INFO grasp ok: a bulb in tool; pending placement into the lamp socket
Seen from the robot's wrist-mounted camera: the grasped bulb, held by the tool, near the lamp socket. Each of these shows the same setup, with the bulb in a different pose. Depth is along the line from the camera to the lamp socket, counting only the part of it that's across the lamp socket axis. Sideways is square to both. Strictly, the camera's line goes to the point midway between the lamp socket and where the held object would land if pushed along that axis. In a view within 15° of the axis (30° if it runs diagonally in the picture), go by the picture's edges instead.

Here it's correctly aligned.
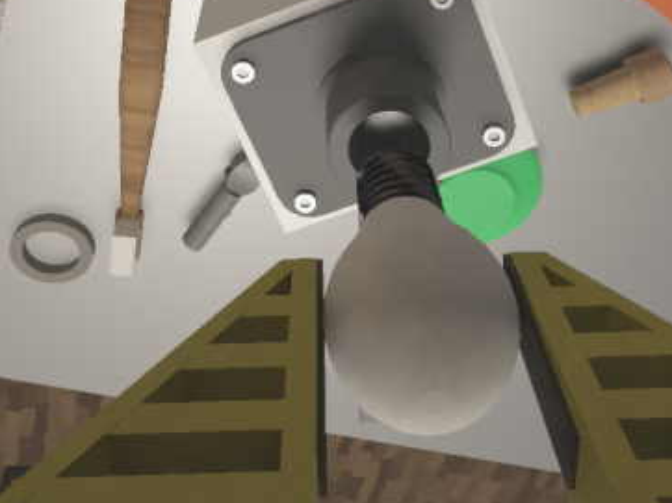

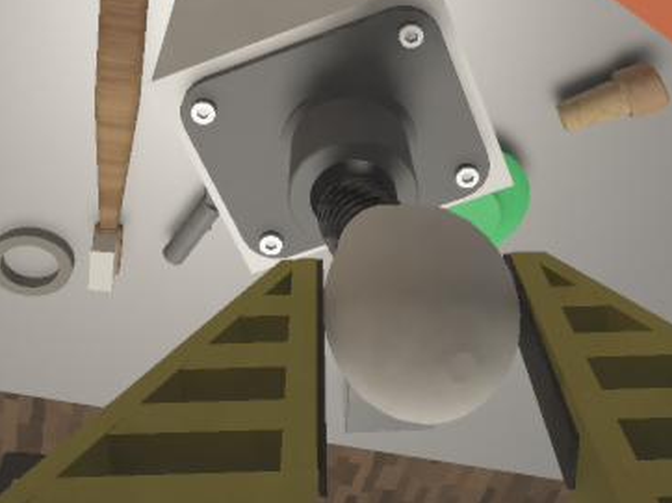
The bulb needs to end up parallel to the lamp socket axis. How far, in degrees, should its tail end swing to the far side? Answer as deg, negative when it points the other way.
13
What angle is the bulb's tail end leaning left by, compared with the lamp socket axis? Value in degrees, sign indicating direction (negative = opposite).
-15
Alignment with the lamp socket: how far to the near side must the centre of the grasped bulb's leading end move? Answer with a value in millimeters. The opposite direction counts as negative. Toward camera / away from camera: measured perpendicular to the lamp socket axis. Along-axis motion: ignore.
0.2

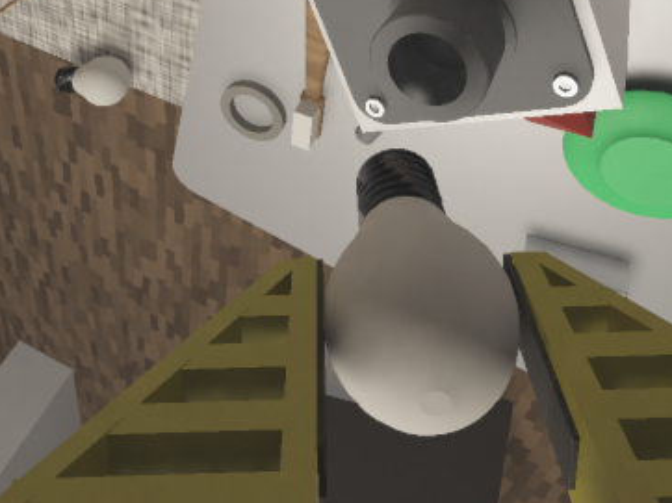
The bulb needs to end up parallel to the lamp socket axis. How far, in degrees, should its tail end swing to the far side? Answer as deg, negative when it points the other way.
16
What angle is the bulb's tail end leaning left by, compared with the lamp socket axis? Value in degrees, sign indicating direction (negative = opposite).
-21
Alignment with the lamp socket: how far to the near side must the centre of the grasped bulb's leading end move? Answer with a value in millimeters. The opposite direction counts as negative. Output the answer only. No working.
10.9

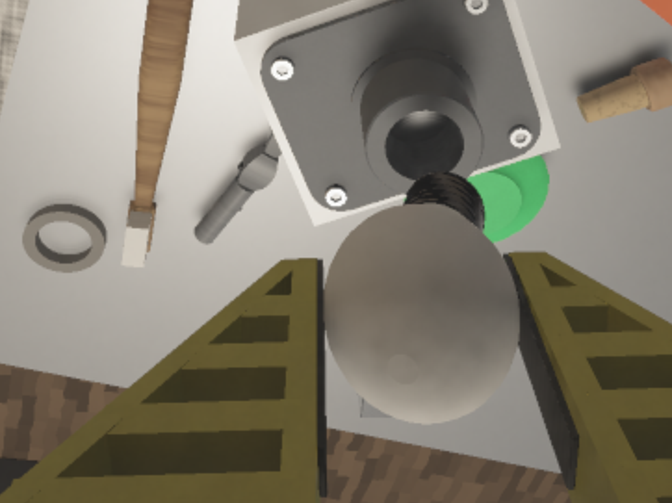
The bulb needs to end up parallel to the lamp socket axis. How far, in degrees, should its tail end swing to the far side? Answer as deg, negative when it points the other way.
16
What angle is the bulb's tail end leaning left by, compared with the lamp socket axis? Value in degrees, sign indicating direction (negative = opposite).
13
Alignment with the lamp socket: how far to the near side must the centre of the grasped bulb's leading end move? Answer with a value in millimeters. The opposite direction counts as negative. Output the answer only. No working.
1.9

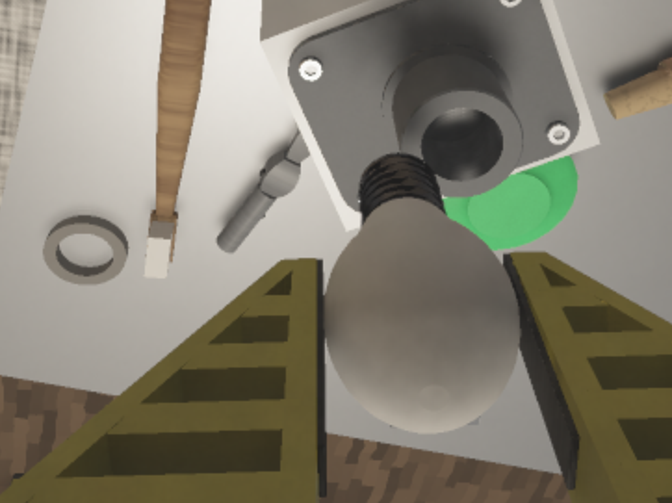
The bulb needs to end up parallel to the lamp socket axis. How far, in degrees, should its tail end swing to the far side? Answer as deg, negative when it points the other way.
2
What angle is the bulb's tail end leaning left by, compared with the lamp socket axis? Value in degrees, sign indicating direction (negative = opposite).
0

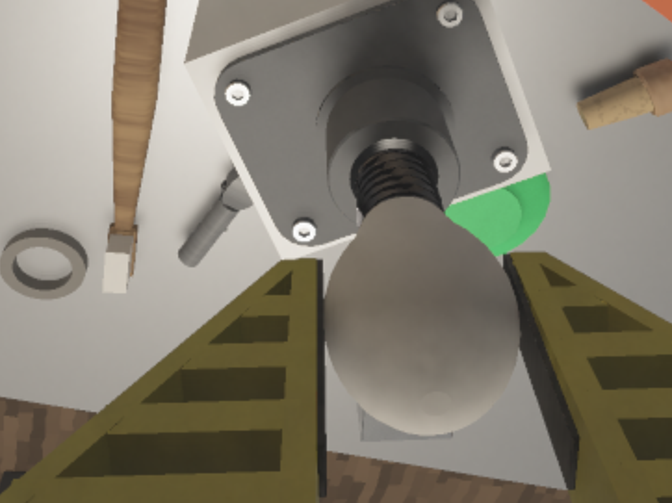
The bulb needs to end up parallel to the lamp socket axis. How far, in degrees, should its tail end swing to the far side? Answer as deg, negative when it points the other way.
0
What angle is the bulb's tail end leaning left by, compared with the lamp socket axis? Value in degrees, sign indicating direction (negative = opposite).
0
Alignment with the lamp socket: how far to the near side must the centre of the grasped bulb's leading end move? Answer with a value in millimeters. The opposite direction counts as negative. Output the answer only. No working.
0.1

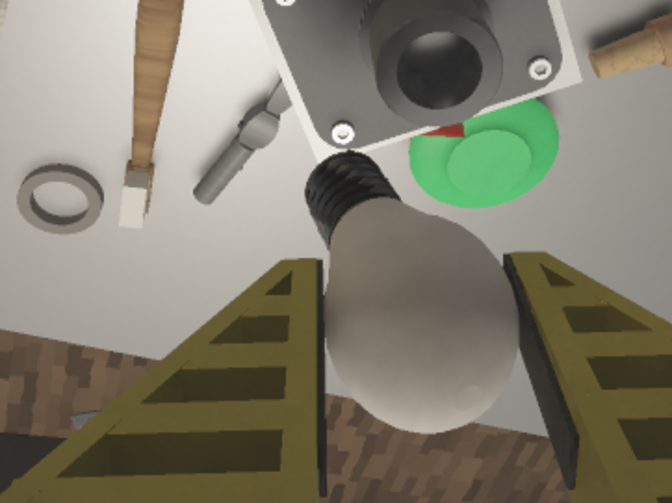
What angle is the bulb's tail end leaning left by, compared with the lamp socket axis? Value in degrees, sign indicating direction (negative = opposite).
-18
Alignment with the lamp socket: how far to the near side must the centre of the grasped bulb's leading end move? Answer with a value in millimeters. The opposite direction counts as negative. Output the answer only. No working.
11.5

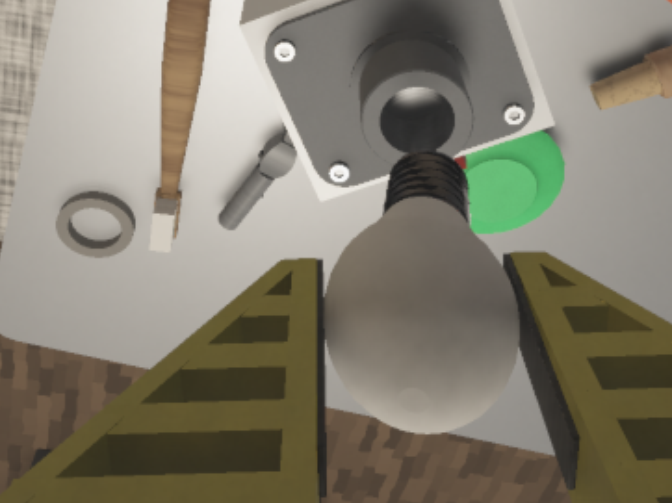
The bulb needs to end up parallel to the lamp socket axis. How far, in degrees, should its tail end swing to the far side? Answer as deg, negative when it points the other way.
2
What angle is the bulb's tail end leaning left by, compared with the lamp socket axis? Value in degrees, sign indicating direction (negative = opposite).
8
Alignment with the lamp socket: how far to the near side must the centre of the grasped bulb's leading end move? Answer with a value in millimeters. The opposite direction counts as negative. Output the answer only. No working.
-1.9
